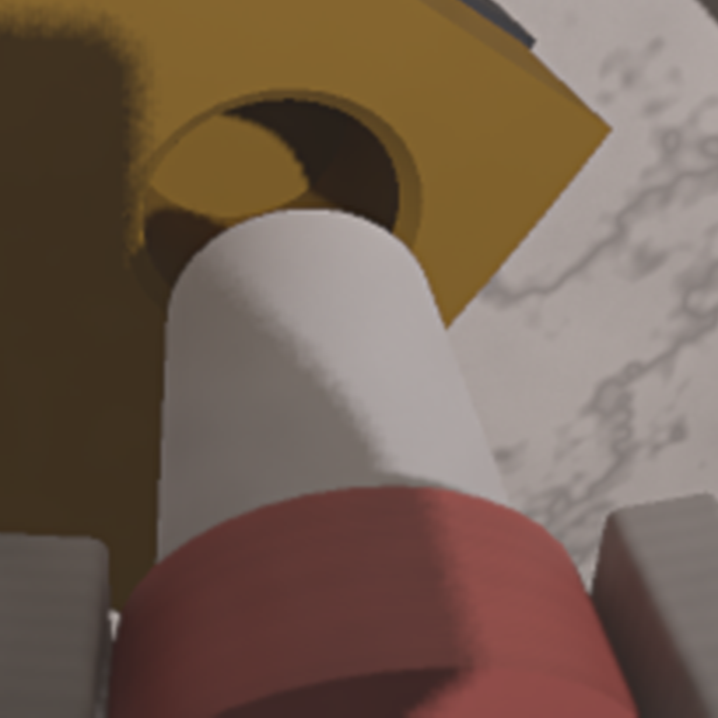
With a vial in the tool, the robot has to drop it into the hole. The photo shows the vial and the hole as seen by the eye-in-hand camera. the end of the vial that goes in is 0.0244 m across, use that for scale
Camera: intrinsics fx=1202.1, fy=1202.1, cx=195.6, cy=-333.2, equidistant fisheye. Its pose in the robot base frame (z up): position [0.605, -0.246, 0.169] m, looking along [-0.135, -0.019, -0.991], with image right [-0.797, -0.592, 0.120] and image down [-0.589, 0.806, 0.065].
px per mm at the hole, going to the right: 9.5
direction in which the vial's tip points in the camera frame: [0.00, 0.00, 1.00]
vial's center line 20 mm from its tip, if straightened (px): [348, 451]
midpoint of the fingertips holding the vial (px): [352, 641]
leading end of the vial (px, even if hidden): [299, 318]
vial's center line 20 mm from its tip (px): [319, 442]

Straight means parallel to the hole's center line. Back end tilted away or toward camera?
toward

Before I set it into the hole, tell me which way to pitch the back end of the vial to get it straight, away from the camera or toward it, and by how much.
Away from the camera by 5.7°

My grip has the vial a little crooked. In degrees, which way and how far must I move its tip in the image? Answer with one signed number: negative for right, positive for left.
5.4°

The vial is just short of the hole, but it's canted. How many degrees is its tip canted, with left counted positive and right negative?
-5.4°

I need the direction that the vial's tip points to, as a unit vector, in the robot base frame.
[-0.13, -0.02, -0.99]
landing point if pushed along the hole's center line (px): [267, 230]

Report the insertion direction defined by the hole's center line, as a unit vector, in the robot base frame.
[0.00, 0.00, -1.00]

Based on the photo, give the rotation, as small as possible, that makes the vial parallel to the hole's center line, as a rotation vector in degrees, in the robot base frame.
[1, -8, 0]

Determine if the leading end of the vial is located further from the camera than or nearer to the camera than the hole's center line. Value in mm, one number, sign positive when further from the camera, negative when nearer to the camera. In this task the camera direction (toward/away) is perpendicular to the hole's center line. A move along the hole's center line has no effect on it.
0.4

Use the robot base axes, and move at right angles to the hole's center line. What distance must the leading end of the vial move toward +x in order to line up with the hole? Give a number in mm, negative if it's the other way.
-0.3
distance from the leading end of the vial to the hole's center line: 1.2 mm
